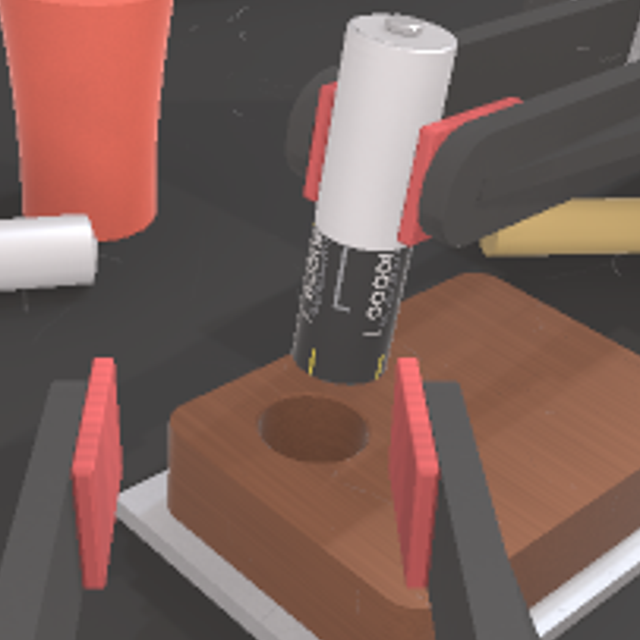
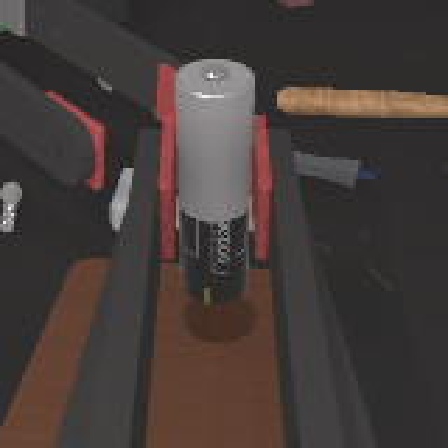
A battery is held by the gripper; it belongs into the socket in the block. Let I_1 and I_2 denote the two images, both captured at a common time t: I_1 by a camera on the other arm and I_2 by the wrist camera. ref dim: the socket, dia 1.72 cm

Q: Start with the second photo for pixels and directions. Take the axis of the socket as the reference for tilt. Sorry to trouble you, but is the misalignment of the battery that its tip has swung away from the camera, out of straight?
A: Yes
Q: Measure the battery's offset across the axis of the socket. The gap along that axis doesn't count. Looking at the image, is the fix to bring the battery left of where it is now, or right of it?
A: The fix is to bring it right.
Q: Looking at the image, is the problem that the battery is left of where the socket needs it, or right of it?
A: It's left of it.
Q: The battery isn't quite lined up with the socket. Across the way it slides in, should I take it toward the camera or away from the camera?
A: away
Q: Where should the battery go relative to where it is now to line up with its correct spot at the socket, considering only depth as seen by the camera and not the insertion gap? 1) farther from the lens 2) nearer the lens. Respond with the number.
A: 1
